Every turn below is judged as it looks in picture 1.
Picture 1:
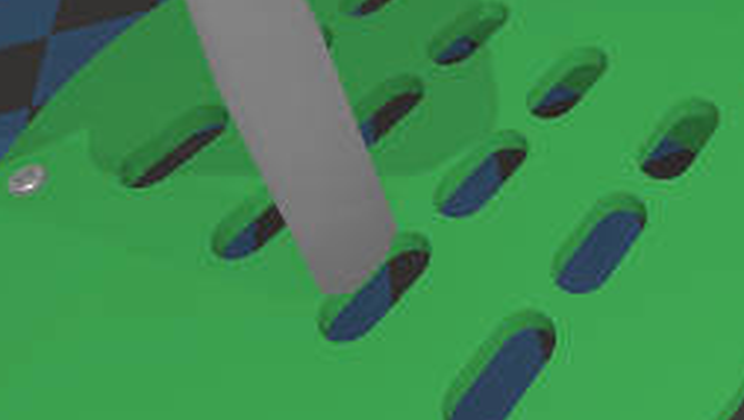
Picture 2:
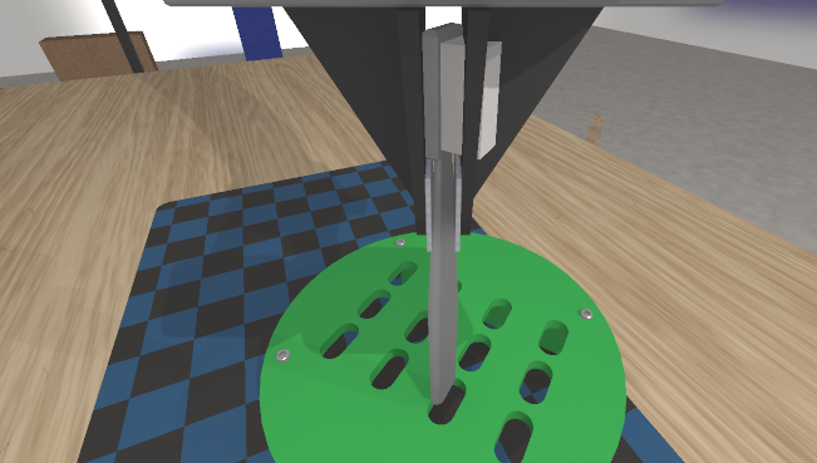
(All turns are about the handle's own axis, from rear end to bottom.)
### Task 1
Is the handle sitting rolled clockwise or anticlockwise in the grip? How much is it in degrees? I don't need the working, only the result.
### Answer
30° clockwise

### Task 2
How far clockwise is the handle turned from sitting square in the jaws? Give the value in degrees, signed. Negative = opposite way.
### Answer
30
